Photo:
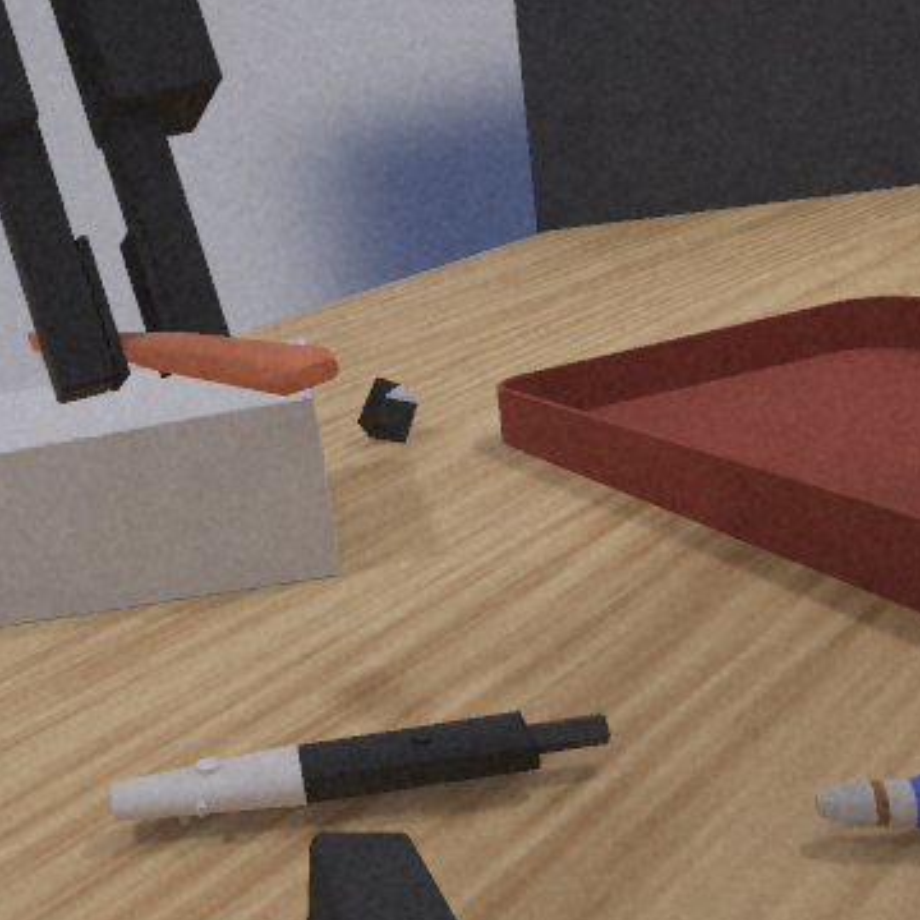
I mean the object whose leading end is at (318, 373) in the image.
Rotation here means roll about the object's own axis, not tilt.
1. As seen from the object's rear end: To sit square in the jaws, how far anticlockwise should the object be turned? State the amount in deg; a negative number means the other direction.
+6

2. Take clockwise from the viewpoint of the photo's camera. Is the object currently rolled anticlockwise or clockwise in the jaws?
Anticlockwise
